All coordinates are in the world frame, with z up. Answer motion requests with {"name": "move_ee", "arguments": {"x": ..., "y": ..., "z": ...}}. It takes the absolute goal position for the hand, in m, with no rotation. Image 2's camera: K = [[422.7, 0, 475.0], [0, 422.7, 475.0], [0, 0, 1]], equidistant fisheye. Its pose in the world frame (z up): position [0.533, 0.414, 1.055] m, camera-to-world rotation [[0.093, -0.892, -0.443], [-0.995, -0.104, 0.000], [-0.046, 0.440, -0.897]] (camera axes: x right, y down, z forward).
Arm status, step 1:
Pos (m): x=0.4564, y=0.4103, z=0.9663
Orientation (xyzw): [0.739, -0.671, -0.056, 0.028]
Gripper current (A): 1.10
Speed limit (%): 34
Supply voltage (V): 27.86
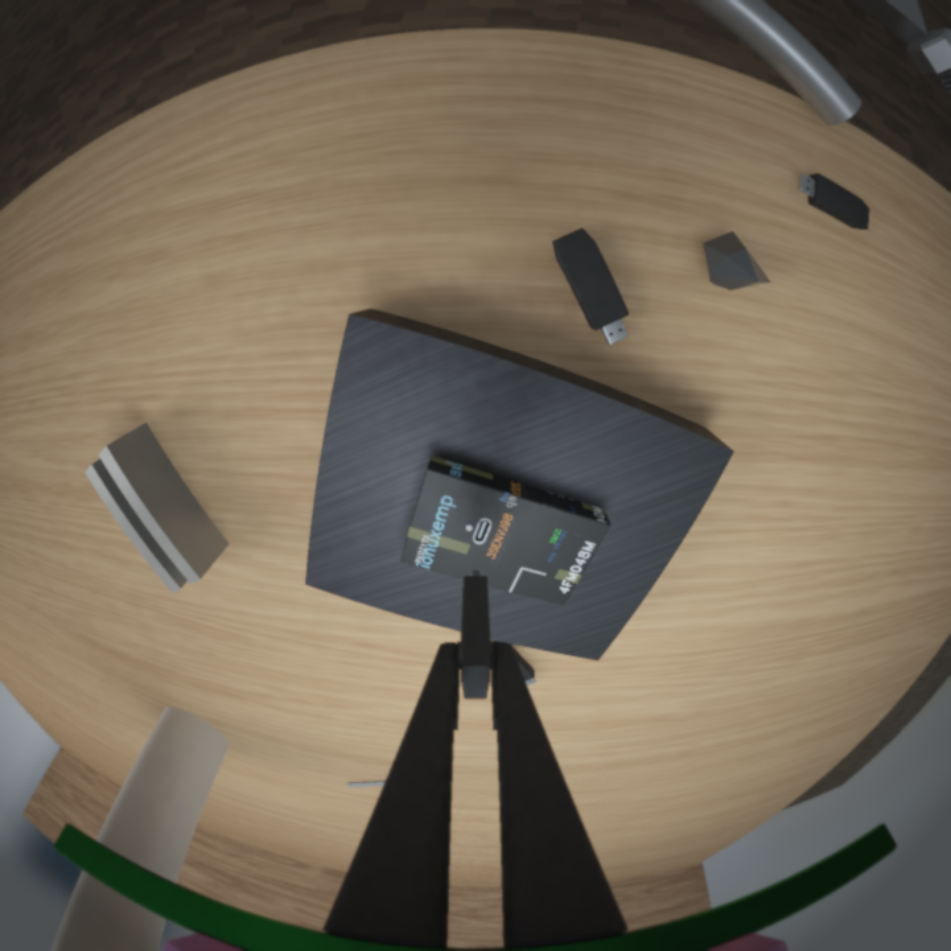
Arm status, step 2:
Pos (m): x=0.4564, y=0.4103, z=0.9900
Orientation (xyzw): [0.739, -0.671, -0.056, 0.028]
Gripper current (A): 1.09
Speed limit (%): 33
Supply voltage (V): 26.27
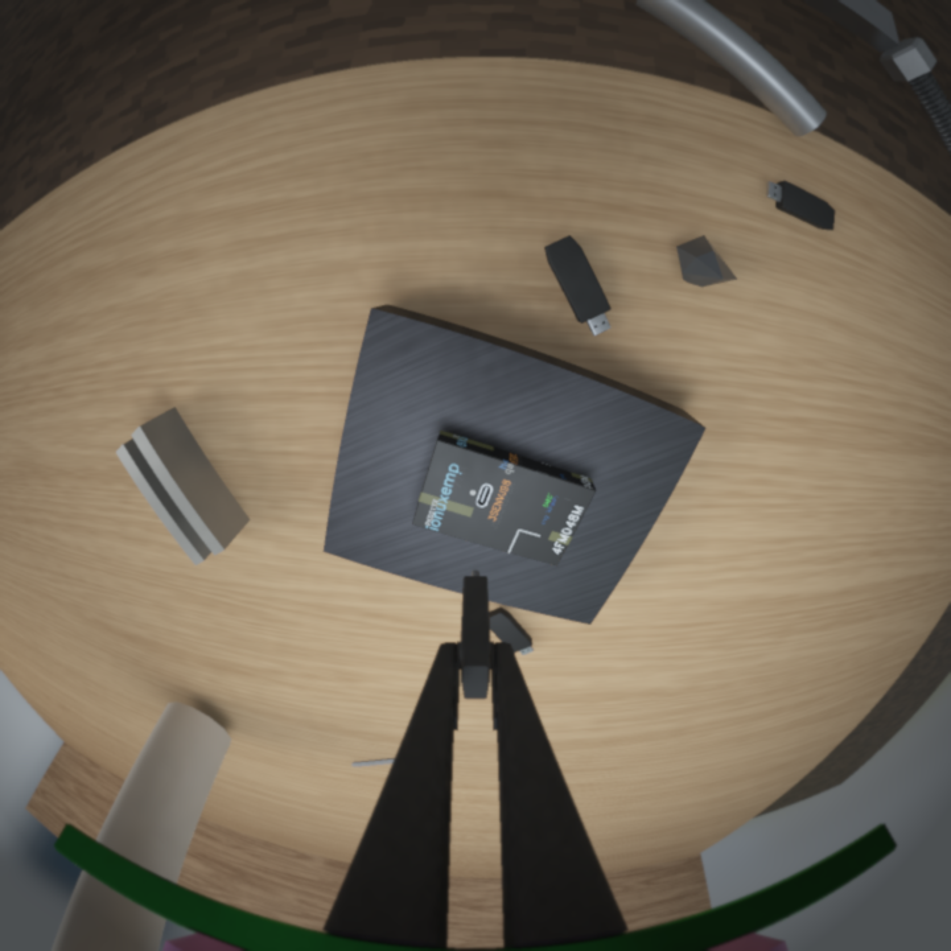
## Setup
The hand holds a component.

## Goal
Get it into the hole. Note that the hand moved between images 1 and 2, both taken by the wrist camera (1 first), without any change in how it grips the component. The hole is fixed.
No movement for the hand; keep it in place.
{"name": "move_ee", "arguments": {"x": 0.4564, "y": 0.4103, "z": 0.9900}}
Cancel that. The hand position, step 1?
x=0.4564, y=0.4103, z=0.9663
